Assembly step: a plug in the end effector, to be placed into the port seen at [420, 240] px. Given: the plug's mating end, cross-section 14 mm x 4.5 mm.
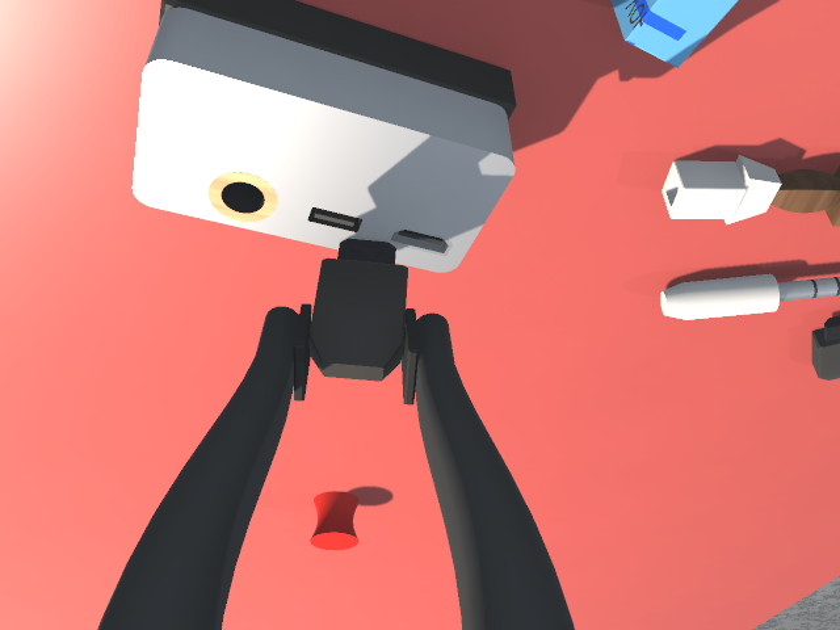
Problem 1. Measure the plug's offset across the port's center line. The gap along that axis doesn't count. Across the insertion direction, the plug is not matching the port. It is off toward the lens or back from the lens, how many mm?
Back from the lens, 1.3 mm.

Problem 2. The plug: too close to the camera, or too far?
Too far

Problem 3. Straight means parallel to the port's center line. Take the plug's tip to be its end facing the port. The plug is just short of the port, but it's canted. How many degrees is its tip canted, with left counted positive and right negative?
-4°

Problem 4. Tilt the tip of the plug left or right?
Left

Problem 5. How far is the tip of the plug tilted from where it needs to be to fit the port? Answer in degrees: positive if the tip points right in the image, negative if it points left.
+4°

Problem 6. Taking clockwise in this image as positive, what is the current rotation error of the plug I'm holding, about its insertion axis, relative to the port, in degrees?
-15°

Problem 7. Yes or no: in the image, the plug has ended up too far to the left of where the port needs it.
Yes

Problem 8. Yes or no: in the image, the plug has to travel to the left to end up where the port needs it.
No

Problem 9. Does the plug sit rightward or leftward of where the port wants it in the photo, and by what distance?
Leftward, 13.1 mm
